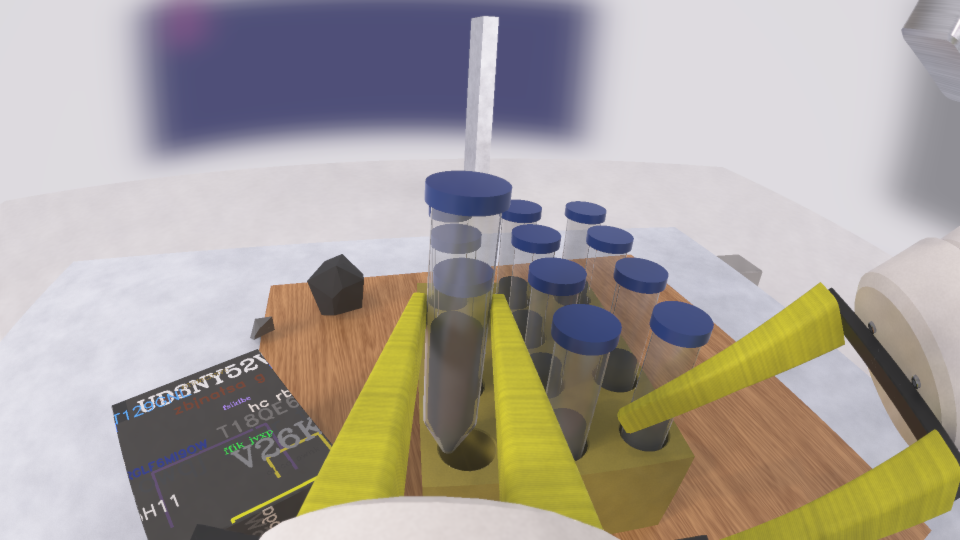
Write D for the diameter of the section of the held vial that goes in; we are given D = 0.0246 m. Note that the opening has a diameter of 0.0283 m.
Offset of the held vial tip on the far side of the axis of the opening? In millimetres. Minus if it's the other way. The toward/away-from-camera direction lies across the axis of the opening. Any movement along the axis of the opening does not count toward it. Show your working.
Lower end at [447, 448], opening at [467, 448]
Gap along the axis ≈ 0.3 mm
Pushed straight in, it lands at [447, 449]
Its miss has a component of 1.9 px toward the camera
Scale that way ≈ 1.5 px/mm
Offset = 1.9 / 1.5 = 1.3 mm
Answer: -1.3
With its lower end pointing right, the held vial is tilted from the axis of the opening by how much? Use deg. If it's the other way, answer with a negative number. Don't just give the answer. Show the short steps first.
Lower end at [447, 448]
50 mm back along its center line: [453, 371]
If it were straight, that would be at [449, 370]
The difference has a component of 4.3 px right
At about 2.37 px/mm, that's 4.3 / 2.37 = 1.8 mm
Its top leans asin(1.8 / 50) = 2° that way, so its lower end points left
Answer: -2
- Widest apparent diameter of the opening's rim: 58 px
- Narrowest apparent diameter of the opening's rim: 42 px
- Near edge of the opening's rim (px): [467, 470]
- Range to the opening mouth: 23.7 cm
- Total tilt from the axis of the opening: 2°
